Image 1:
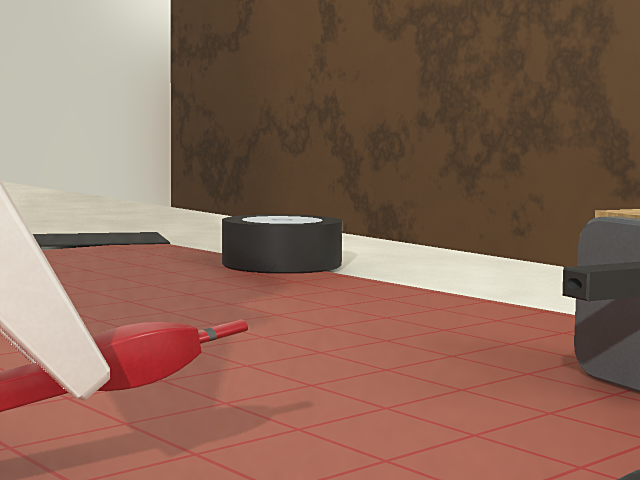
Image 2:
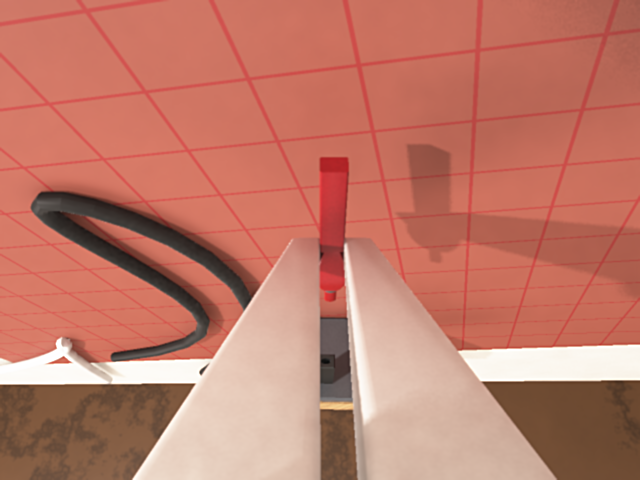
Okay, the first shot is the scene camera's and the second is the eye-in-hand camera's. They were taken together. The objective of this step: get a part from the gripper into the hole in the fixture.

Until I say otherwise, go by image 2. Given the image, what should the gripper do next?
Swing the part's rear end 9° down in the image, pivoting on its leading end. Move the part 2 mm down in the image. Then guide it straight in.
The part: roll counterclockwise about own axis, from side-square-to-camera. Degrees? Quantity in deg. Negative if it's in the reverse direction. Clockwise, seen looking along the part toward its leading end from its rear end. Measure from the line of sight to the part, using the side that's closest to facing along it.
3
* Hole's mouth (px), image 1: x=574, y=284
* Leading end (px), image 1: x=243, y=325
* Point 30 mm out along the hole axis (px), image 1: x=447, y=294
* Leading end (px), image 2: x=330, y=299
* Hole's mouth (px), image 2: x=325, y=361
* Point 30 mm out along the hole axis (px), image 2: x=327, y=341
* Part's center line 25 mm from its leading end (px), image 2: x=331, y=253
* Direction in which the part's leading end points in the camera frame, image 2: [0.00, 0.56, 0.83]
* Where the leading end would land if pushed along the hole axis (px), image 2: x=325, y=355
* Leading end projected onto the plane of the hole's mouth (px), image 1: x=574, y=295
